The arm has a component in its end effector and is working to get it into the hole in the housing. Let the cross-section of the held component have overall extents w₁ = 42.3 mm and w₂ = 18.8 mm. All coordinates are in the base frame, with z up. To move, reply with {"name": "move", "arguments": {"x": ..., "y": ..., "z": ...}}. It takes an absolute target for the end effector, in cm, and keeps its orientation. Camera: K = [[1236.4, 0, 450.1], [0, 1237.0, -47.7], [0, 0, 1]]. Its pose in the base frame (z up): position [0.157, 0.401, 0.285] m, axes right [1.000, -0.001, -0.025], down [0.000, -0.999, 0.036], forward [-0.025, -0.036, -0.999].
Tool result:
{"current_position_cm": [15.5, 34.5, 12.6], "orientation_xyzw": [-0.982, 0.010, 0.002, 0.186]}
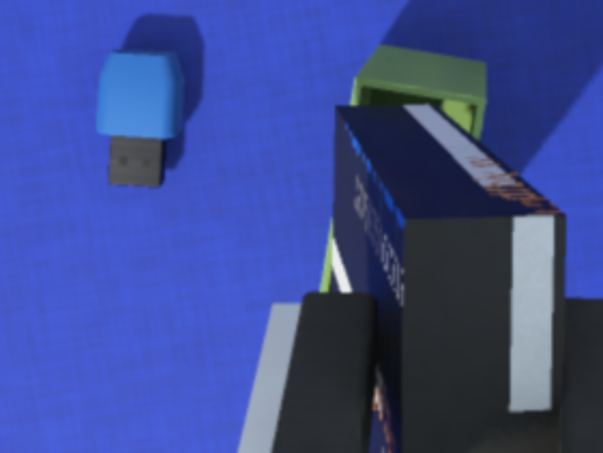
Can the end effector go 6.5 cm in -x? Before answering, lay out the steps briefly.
Now at [15.5, 34.5, 12.6]
Move by [-6.5, 0.0, 0.0]
x: 15.5 - 6.5 = 9.0
y: 34.5 + 0.0 = 34.5
z: 12.6 + 0.0 = 12.6
Answer: {"name": "move", "arguments": {"x": 9.0, "y": 34.5, "z": 12.6}}
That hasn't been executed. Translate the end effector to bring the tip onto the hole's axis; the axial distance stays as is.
{"name": "move", "arguments": {"x": 15.8, "y": 34.5, "z": 12.6}}
